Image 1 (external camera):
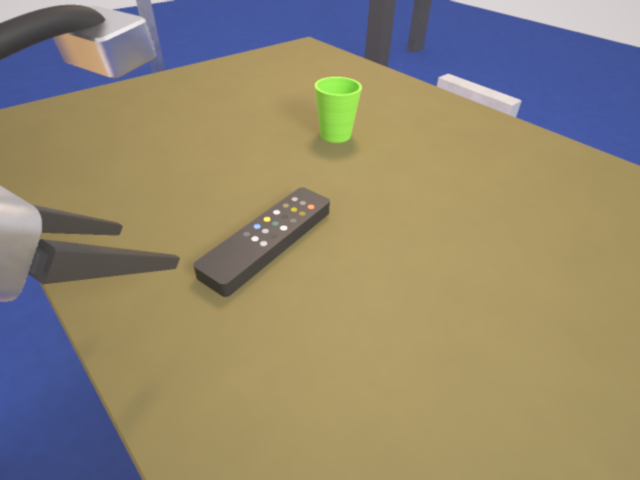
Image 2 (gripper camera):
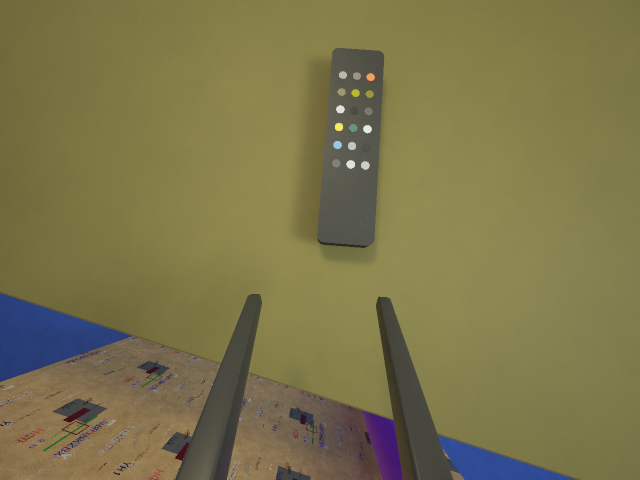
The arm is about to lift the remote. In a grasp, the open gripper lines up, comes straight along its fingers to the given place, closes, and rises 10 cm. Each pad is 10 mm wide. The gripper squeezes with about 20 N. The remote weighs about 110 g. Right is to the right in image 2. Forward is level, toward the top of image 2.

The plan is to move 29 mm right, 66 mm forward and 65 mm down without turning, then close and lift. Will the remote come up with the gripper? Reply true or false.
true
